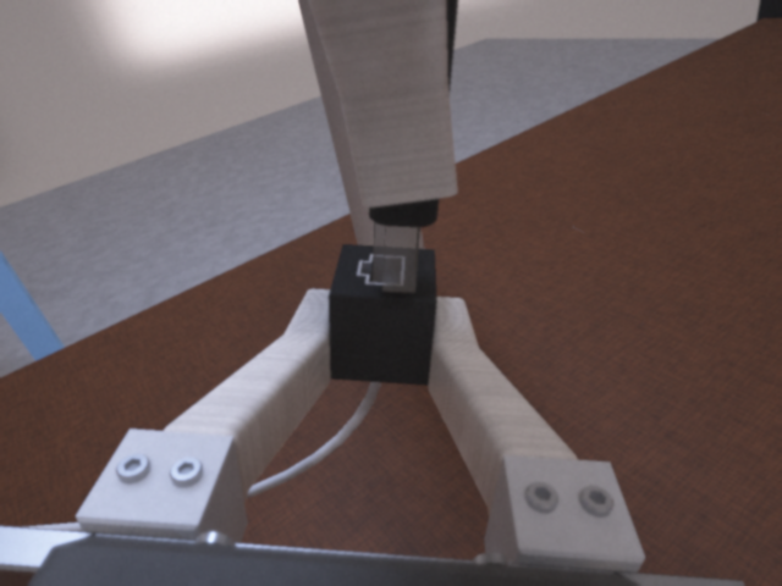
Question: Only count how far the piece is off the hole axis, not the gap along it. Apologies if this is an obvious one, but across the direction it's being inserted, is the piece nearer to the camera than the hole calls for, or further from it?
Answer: nearer

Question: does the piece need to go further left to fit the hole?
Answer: yes

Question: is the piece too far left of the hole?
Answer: no
